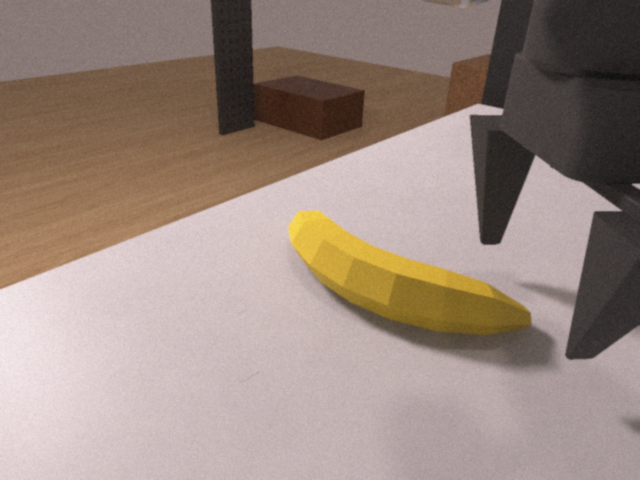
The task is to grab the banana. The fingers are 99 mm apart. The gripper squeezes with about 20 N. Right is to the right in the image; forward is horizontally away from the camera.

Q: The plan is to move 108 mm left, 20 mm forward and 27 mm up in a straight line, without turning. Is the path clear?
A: Yes
